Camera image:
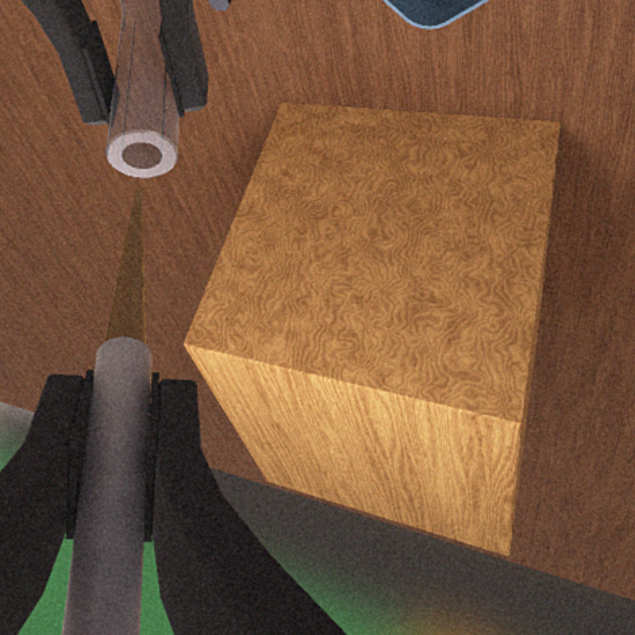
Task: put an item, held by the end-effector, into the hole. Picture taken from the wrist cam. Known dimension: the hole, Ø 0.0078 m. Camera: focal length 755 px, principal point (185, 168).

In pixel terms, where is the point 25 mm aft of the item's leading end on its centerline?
(130, 284)
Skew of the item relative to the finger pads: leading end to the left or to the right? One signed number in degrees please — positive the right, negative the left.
0
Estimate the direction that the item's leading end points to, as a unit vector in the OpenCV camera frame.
[0.00, -0.55, 0.84]
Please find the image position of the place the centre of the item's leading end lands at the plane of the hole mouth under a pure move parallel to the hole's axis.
(141, 153)
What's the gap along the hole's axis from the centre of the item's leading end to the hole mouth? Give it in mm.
9.5 mm
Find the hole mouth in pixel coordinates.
(141, 155)
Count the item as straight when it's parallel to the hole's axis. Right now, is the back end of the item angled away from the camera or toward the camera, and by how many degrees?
Toward the camera, 17 degrees
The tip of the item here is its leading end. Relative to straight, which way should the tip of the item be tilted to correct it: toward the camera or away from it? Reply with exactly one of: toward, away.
toward
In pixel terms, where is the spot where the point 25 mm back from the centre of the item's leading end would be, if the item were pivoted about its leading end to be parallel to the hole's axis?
(129, 313)
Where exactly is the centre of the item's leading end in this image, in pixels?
(138, 192)
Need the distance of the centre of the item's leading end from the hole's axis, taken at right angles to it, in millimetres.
0.7
